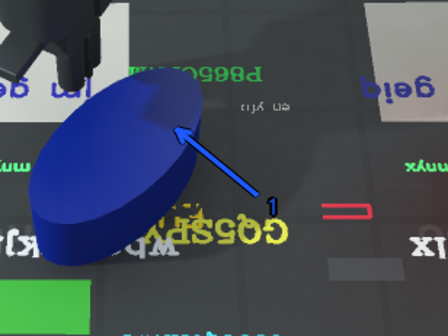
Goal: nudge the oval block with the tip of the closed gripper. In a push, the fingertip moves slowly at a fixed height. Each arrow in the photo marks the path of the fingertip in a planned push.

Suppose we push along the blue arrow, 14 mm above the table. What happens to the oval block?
It slides, and turns counterclockwise by about 20° (seen from above).
